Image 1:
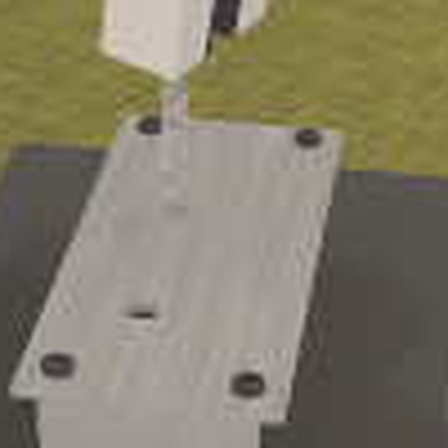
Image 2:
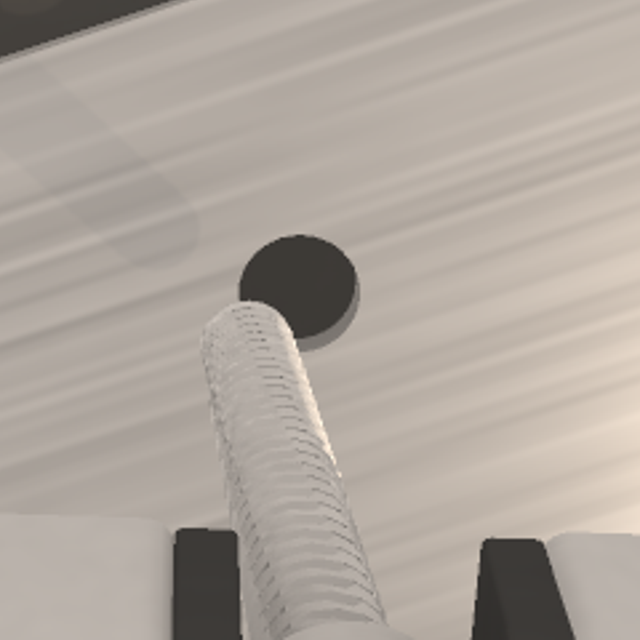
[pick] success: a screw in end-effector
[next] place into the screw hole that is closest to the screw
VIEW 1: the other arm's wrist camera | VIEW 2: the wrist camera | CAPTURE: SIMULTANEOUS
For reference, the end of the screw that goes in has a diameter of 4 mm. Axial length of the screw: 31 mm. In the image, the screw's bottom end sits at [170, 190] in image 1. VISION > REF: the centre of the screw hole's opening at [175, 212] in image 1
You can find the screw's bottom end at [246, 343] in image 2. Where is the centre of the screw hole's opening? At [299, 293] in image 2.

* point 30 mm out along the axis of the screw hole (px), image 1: [180, 35]
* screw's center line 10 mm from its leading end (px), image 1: [173, 131]
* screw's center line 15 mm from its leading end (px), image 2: [288, 510]
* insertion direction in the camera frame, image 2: [-0.02, -0.16, 0.99]
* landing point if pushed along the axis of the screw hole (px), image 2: [241, 301]
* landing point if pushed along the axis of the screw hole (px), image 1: [169, 219]

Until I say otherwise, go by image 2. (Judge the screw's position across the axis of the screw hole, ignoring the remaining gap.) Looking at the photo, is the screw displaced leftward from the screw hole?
Yes

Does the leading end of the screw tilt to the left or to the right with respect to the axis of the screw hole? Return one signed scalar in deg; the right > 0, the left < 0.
-2
